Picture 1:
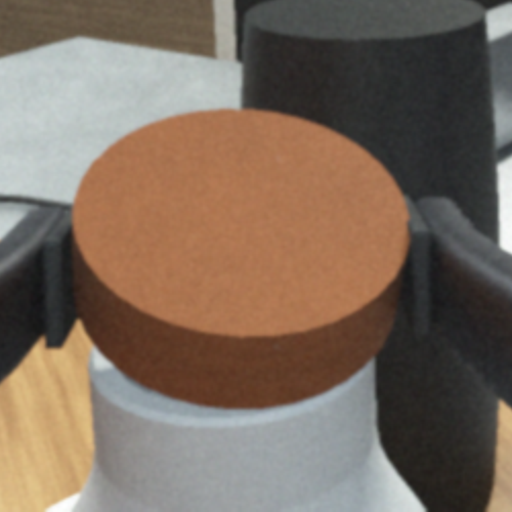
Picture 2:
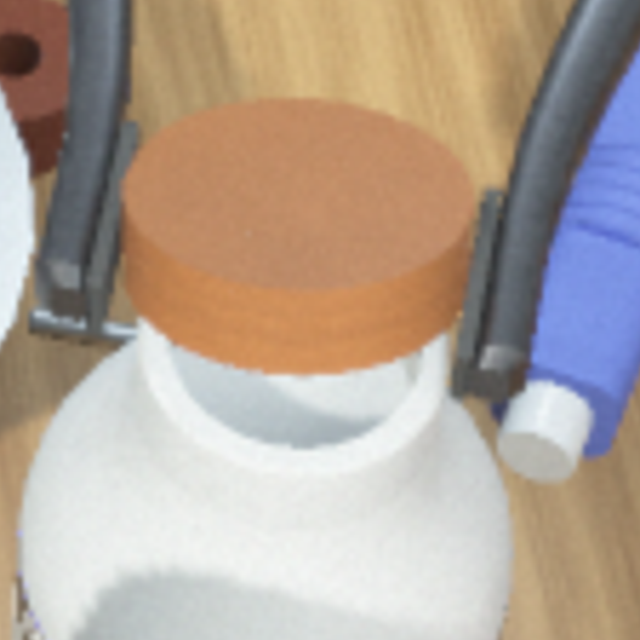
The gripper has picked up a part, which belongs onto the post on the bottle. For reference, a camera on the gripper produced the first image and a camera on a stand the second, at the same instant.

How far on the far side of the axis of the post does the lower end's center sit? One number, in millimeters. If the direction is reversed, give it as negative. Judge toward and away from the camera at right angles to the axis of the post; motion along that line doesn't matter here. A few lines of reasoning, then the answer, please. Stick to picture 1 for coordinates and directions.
Picture 1: lower end at (237, 280), post at (232, 342)
Picture 2: lower end at (295, 276), post at (294, 340)
Let g be the gap along the axis, d the offset away from picture 1's camera, and s the offset to the right in picture 1
s ≈ 0.9 mm
In picture 1 it looks 7.1 mm out along the axis: 0.88 g + 0.47 d = 7.1
In picture 2 it looks 7.1 mm out along the axis: 0.58 g - 0.82 d = 7.1
Solving: g = 9.2 mm, d = -2.1 mm
So: -2.1
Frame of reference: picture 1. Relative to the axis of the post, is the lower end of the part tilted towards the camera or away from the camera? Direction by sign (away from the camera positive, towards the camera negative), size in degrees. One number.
+20
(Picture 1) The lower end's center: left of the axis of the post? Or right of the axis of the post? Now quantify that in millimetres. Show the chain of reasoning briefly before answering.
Lower end at (237, 280), post at (232, 342)
Gap along the axis ≈ 9.2 mm
Pushed straight on, it lands at (240, 350)
Its miss has a component of 7.7 px right
Scale that way ≈ 8.15 px/mm
Offset = 7.7 / 8.15 = 0.9 mm
So: right, 0.9 mm
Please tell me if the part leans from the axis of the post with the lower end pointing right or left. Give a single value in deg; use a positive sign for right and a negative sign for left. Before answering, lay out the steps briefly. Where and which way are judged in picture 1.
Lower end at (237, 280)
10 mm back along its center line: (243, 217)
If it were straight, that would be at (233, 201)
The difference has a component of 8.4 px right
At about 8.53 px/mm, that's 8.4 / 8.53 = 1.0 mm
Its rear end leans asin(1.0 / 10) = 6° that way, so its lower end points left
So: -6
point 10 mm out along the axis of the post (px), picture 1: (228, 267)
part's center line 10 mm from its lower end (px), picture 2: (297, 200)
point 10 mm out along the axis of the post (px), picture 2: (301, 288)
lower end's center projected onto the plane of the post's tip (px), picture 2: (288, 323)
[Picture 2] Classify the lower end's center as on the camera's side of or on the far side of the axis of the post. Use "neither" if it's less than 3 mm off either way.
neither
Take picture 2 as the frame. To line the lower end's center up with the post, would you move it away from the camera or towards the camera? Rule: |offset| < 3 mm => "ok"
ok
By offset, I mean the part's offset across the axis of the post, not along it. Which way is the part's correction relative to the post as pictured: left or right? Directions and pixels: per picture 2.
Right
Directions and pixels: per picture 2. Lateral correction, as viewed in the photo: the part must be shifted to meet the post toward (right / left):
Right
